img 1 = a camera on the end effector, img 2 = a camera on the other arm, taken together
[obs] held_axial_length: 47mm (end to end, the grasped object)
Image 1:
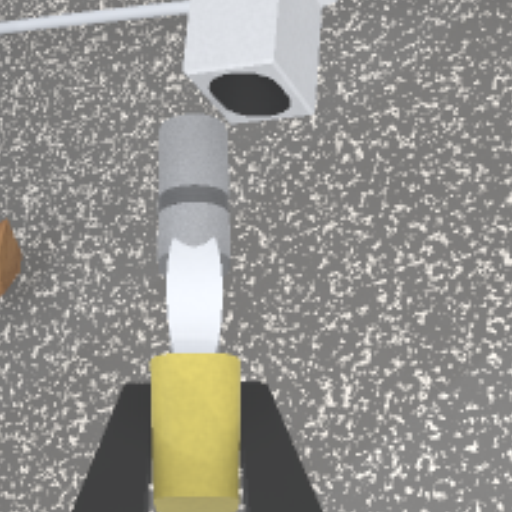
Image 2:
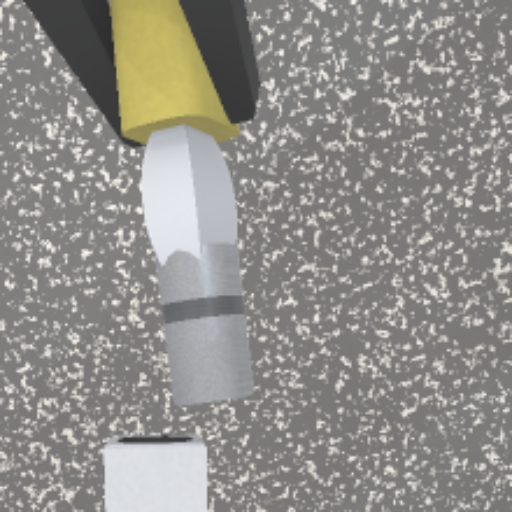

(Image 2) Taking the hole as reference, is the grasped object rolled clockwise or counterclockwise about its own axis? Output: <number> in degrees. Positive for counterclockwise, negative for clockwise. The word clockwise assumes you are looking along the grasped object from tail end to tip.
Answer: -24
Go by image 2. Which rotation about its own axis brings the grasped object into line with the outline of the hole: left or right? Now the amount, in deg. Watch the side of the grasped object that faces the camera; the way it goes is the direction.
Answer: Right, 24°
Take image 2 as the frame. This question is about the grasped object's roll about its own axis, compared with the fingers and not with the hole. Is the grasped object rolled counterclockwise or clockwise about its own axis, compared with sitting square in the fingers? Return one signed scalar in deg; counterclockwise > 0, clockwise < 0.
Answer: 0
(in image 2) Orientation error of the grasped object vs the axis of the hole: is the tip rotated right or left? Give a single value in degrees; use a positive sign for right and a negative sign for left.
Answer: 6
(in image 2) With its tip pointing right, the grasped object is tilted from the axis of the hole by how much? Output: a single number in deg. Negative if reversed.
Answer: 6
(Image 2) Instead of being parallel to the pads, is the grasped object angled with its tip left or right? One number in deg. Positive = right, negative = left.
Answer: 0
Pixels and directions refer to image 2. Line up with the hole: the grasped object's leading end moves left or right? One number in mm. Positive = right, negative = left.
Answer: -7.4
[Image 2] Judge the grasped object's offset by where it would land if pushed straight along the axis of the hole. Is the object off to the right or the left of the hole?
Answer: It's off to the right.
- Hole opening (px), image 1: [250, 95]
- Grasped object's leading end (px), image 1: [193, 134]
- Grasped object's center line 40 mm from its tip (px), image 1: [195, 443]
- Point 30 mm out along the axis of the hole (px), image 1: [230, 322]
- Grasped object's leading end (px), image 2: [214, 399]
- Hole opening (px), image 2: [155, 439]
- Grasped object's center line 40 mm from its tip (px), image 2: [174, 59]
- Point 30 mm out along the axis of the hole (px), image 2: [150, 188]
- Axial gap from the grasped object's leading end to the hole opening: 4.8 mm
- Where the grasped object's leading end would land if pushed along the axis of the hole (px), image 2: [214, 438]
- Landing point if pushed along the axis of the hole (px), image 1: [196, 101]
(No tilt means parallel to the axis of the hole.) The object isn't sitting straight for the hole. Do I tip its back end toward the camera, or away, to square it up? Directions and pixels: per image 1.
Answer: Away
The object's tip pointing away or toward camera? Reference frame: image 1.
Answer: away
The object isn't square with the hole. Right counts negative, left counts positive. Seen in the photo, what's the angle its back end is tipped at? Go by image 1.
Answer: -6°
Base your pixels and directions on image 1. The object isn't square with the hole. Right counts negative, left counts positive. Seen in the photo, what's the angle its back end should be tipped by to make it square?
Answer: 6°
